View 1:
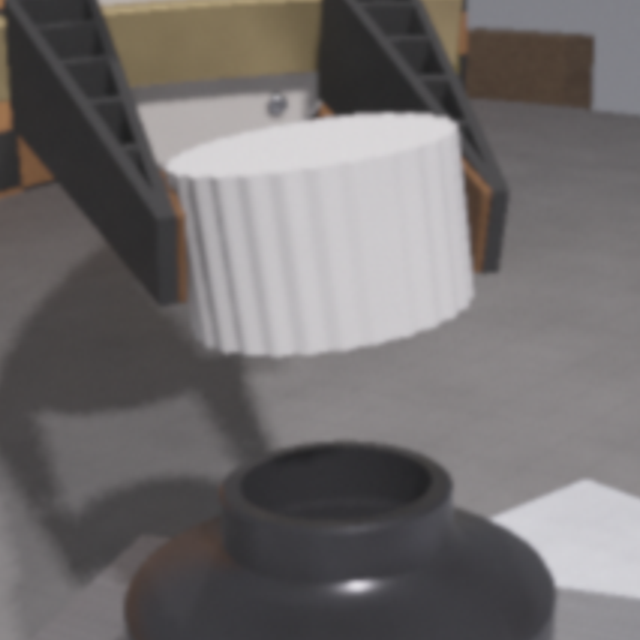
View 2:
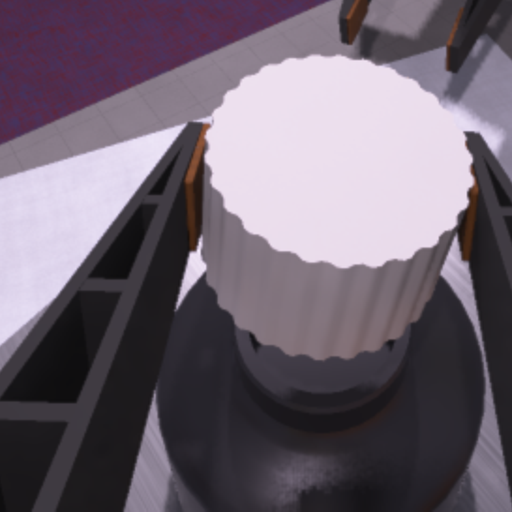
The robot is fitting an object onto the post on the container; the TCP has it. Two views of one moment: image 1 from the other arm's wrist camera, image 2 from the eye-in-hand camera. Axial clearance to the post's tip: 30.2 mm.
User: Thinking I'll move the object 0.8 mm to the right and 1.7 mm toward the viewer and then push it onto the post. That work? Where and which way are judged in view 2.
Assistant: Not yet. That move goes the wrong way. Tilt the object's back end 6 deg to the left, pivoting on its leading end. Shift the object 0.8 mm to the right and 1.7 mm away from the viewer. Then slide it straight on.
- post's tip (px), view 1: [335, 480]
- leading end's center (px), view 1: [332, 307]
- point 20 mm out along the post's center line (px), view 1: [332, 369]
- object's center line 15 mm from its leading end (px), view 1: [320, 220]
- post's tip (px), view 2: [323, 316]
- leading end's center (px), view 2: [321, 241]
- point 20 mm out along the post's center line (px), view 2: [324, 264]
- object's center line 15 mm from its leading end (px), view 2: [331, 193]
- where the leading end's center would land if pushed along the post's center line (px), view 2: [319, 323]
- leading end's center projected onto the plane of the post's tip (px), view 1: [337, 476]
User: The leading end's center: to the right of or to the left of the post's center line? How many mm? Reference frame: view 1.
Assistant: 0.3 mm right
